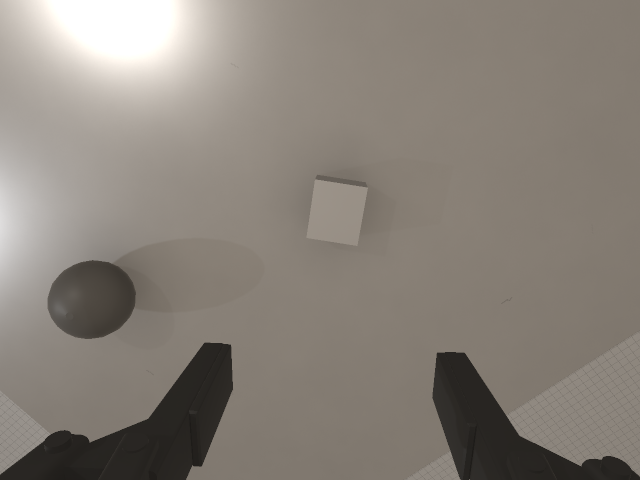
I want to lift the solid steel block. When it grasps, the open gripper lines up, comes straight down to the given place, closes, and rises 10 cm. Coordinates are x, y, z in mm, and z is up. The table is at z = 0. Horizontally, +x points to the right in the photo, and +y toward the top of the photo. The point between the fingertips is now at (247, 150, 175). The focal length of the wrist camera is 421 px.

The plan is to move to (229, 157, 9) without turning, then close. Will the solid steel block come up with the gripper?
No.

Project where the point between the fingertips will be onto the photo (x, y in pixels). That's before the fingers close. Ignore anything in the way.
(310, 219)

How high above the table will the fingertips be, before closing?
9 mm

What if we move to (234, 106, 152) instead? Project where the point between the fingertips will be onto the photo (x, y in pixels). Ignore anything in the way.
(297, 437)

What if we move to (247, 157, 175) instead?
(332, 349)

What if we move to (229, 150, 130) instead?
(290, 305)

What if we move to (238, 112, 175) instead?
(304, 473)

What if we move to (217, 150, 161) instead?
(243, 344)

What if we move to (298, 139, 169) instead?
(500, 395)

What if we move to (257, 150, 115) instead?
(359, 292)

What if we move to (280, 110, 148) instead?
(421, 424)
